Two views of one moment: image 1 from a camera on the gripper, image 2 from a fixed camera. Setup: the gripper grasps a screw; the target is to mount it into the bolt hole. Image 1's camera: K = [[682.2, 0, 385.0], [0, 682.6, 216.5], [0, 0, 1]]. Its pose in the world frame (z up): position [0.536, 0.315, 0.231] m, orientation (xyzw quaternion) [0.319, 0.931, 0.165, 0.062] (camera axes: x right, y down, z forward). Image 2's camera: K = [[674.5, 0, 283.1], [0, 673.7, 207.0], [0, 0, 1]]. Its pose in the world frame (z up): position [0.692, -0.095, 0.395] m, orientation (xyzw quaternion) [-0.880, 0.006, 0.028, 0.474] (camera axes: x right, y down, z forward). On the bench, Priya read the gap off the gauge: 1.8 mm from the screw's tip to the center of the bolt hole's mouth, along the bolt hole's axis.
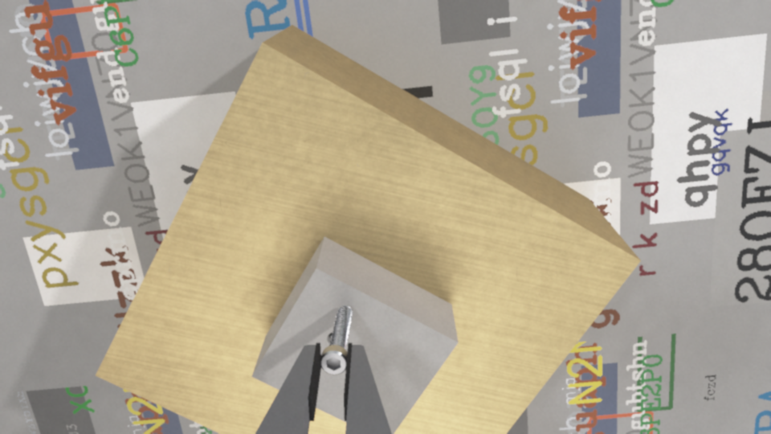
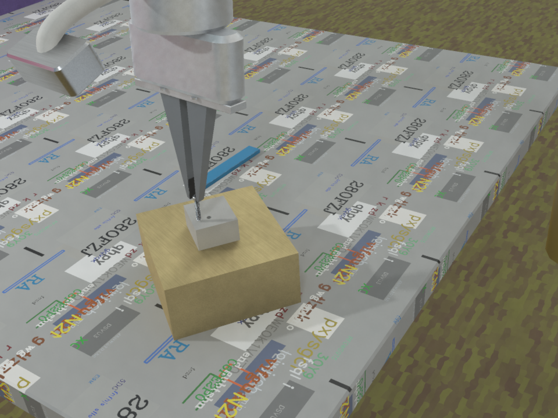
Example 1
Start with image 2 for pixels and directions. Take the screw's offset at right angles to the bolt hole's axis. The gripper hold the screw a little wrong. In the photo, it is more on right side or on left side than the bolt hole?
Left side
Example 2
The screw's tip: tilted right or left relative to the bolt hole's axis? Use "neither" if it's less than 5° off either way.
neither
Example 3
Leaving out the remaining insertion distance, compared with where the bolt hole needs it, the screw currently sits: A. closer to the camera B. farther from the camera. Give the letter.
A
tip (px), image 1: [345, 312]
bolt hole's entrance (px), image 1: [335, 339]
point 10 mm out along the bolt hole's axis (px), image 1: [332, 359]
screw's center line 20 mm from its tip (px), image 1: [335, 354]
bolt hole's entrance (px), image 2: [208, 217]
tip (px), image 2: [198, 219]
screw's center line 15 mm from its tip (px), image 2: [197, 204]
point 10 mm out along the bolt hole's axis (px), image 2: [207, 207]
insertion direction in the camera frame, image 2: [0.05, 0.83, 0.55]
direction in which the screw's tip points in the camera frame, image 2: [0.02, 0.82, 0.57]
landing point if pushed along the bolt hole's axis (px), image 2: [199, 221]
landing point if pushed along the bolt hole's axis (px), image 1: [345, 308]
